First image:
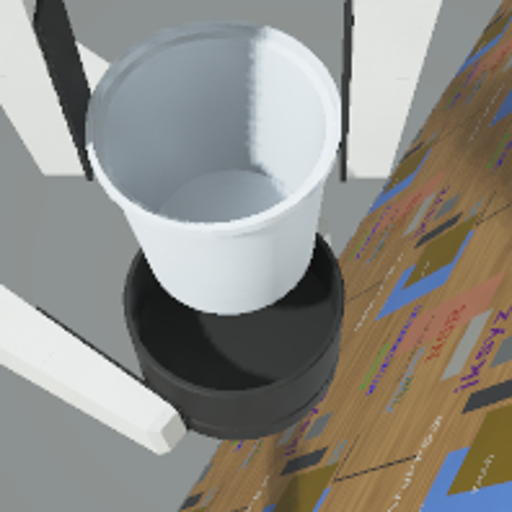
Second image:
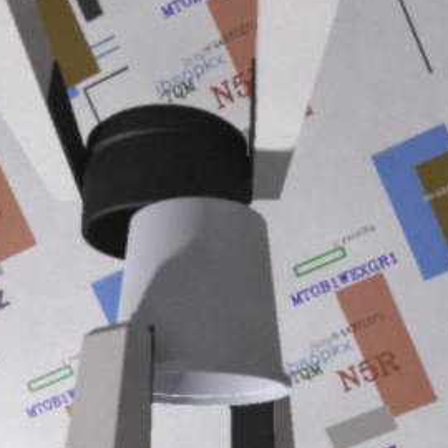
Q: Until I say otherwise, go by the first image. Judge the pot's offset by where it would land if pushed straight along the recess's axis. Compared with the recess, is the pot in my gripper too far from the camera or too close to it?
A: It's too far from the camera.
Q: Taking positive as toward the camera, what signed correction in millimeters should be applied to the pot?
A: +11.2 mm
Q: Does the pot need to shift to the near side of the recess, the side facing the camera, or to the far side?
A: near
